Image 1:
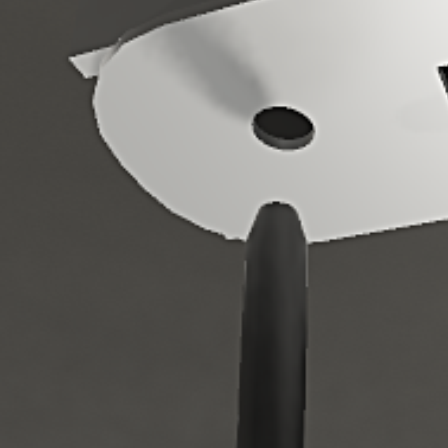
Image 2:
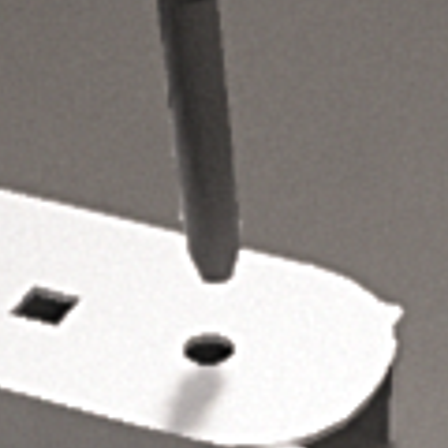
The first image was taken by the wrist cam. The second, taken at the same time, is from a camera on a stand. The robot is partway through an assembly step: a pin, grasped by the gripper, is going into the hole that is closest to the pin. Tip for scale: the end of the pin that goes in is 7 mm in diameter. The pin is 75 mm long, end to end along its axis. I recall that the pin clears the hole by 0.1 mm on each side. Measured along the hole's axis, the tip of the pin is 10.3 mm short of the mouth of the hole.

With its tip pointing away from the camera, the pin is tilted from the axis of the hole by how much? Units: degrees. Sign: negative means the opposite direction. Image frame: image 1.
3

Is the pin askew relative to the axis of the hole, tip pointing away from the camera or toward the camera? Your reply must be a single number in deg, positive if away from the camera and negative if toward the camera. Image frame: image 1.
3

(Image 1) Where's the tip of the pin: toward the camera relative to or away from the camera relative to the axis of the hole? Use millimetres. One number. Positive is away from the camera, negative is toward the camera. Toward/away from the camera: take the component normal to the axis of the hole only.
2

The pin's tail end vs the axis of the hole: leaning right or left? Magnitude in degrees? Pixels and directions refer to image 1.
3 deg right

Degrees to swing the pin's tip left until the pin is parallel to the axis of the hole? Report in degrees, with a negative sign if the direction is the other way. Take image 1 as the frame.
-3
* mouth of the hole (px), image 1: (283, 129)
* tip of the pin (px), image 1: (278, 215)
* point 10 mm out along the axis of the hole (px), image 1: (276, 203)
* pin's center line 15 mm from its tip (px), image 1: (274, 330)
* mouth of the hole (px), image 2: (208, 348)
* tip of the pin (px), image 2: (216, 275)
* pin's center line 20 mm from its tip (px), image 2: (201, 133)
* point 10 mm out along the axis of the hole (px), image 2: (206, 283)
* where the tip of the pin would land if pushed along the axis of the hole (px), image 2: (218, 342)
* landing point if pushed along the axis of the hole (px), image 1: (285, 139)

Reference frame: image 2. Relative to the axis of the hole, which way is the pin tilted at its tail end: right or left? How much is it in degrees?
4 deg left

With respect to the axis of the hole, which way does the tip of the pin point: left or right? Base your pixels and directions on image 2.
right

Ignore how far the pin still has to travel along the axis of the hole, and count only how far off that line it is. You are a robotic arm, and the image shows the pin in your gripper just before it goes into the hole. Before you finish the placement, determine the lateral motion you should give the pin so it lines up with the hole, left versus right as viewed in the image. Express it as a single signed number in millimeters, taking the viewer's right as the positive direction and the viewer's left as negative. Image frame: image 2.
-1 mm

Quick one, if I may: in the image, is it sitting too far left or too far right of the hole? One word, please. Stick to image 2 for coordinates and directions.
right
